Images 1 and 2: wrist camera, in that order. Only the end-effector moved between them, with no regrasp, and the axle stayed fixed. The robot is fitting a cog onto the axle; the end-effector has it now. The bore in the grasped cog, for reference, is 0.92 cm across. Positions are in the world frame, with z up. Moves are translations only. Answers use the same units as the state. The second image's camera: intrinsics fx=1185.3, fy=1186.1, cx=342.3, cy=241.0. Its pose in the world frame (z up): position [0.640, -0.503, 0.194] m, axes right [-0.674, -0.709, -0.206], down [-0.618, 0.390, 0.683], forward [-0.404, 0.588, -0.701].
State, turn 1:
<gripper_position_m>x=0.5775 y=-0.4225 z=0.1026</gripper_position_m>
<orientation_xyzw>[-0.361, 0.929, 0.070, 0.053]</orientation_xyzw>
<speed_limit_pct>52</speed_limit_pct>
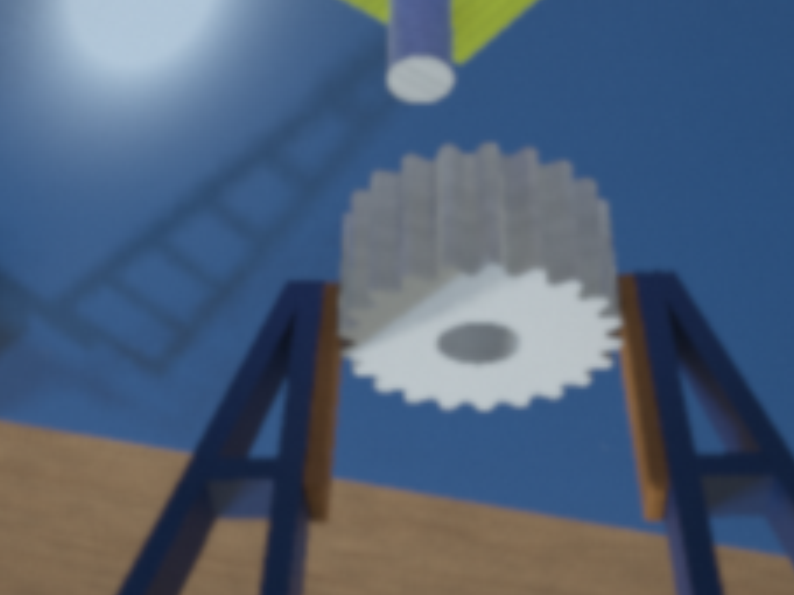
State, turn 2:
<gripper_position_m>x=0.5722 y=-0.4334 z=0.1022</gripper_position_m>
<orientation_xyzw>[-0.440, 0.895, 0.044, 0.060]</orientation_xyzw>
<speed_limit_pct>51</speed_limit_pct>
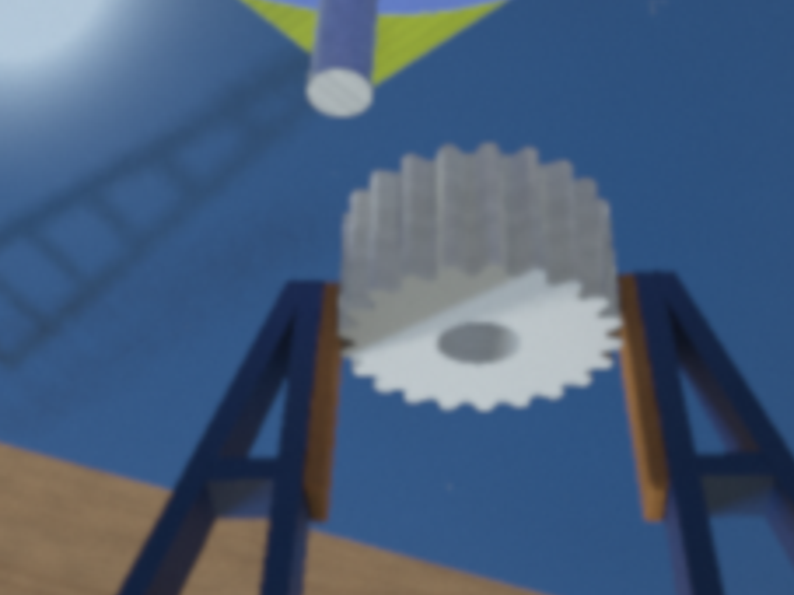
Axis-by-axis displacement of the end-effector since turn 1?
x=-0.0053 y=-0.0109 z=-0.0004
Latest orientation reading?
[-0.440, 0.895, 0.044, 0.060]
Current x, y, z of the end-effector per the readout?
x=0.5722 y=-0.4334 z=0.1022
